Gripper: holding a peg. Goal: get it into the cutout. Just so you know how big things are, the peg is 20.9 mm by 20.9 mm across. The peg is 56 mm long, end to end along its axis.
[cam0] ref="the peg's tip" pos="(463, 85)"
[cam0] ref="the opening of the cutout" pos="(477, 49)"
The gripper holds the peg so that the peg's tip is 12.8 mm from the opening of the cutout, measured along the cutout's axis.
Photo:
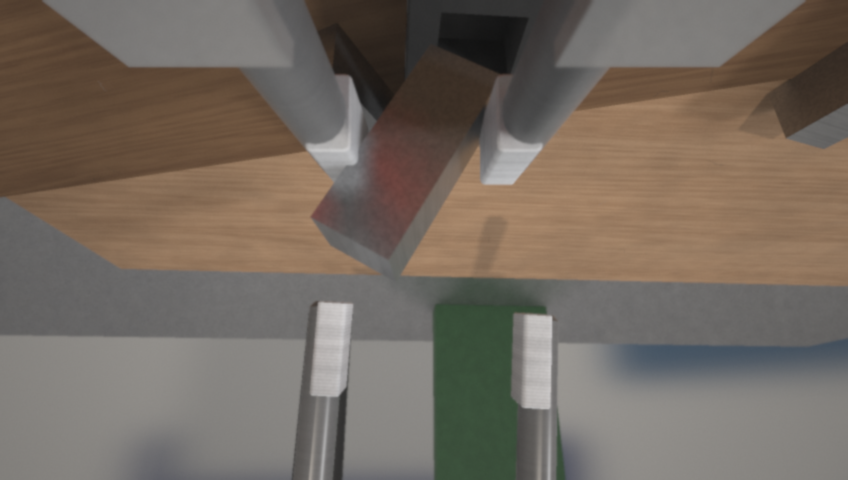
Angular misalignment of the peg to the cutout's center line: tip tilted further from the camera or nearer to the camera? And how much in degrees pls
1° nearer

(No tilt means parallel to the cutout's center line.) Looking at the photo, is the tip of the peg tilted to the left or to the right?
To the right.

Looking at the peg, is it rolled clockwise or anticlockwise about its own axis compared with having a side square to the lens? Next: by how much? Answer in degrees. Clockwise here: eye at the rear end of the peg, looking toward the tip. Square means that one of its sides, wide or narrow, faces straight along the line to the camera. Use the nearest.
17° anticlockwise

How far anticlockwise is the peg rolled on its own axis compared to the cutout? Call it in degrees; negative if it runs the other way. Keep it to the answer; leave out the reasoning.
4

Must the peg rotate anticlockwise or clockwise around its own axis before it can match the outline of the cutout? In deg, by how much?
4° clockwise
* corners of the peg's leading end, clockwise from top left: (430, 43), (502, 75), (492, 122), (431, 94)
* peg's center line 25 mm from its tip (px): (419, 154)
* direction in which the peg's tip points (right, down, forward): [0.50, -0.83, 0.27]
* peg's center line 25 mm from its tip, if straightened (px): (467, 161)
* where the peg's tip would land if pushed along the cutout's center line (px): (461, 51)
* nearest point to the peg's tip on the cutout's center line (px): (479, 84)
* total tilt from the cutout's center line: 30°
